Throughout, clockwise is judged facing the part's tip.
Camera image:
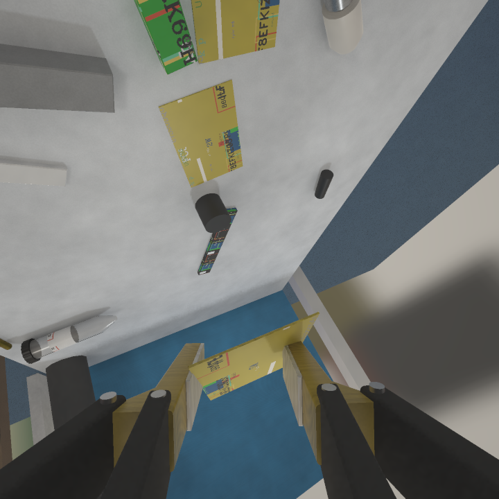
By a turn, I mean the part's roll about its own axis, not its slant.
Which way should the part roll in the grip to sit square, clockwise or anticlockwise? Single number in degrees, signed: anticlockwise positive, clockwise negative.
21
